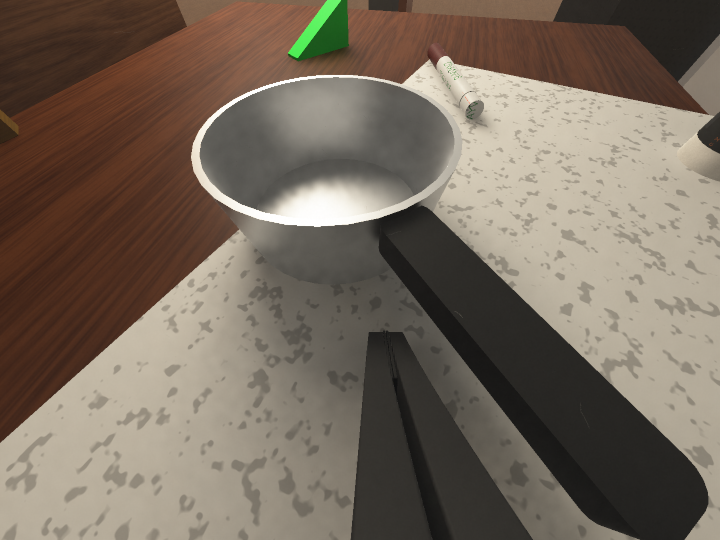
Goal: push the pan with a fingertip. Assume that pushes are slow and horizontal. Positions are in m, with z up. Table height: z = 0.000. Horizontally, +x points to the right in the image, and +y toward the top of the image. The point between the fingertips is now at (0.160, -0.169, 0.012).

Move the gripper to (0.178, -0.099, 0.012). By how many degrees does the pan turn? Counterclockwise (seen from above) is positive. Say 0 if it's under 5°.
29

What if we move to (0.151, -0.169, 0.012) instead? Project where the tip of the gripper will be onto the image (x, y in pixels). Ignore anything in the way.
(364, 341)

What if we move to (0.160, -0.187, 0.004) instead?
(386, 390)

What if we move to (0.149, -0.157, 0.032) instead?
(361, 294)
